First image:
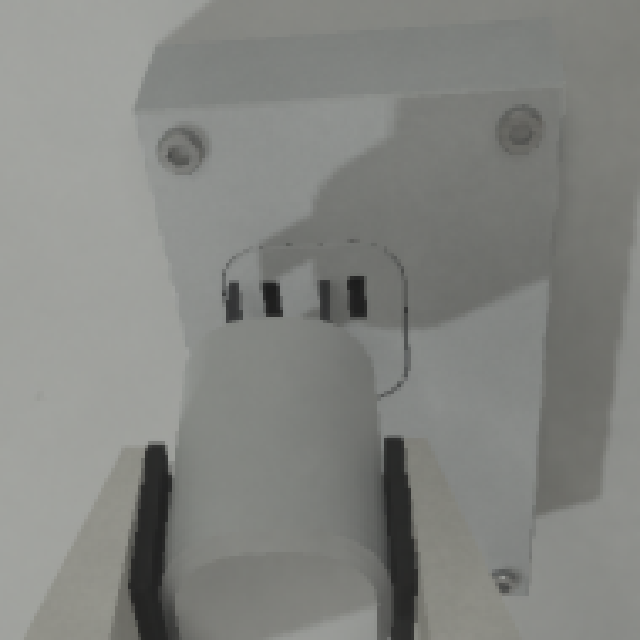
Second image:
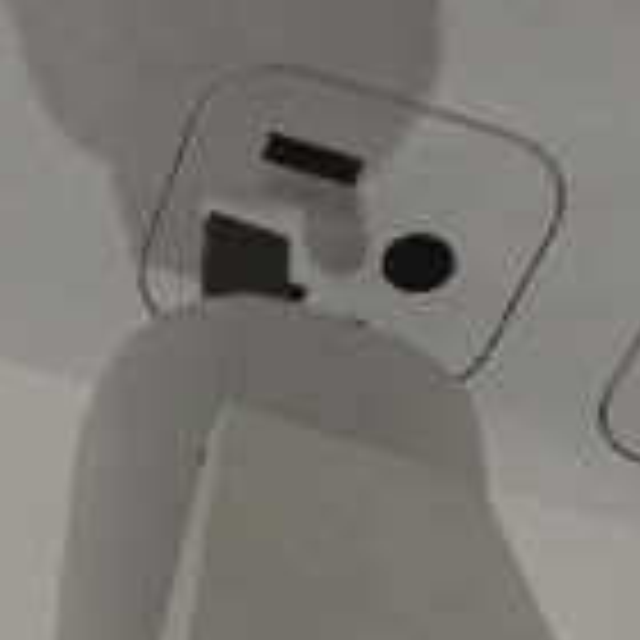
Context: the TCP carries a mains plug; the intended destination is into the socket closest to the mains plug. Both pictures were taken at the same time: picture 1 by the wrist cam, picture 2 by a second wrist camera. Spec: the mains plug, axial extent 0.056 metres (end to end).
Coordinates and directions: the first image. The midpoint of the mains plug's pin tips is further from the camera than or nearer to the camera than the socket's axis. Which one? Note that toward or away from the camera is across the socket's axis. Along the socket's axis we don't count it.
nearer
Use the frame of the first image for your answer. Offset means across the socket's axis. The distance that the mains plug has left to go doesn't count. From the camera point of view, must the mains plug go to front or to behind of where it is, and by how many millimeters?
To behind, 3 mm
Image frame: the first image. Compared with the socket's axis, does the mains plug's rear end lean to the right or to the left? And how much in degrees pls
3.6° right
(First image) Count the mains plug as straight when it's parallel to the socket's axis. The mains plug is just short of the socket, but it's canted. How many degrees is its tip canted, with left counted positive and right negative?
+3.6°
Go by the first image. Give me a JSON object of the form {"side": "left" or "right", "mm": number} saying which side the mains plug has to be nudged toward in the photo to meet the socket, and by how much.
{"side": "right", "mm": 5}
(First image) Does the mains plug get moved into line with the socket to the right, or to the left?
right
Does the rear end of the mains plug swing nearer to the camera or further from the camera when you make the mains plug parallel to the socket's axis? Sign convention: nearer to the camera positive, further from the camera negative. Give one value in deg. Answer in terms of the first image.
-1.2
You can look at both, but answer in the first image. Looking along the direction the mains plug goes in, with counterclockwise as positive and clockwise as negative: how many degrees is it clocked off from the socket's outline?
-4.0°
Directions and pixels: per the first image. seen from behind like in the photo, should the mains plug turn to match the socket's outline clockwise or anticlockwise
anticlockwise
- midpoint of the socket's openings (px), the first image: (317, 327)
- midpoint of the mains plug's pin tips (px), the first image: (281, 327)
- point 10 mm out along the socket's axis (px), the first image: (314, 369)
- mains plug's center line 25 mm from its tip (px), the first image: (280, 441)
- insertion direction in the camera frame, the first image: [0.05, -0.73, 0.69]
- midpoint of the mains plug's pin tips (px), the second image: (277, 315)
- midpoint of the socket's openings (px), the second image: (348, 243)
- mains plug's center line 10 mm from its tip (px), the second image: (277, 395)
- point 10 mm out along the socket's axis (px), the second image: (349, 326)
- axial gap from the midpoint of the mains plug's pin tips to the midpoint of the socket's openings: 5 mm
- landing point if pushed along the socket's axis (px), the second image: (278, 274)
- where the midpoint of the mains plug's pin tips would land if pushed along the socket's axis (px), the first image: (284, 307)
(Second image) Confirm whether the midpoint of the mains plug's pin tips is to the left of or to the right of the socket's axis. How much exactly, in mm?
5 mm left
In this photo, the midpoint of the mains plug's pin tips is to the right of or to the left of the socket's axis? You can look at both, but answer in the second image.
left
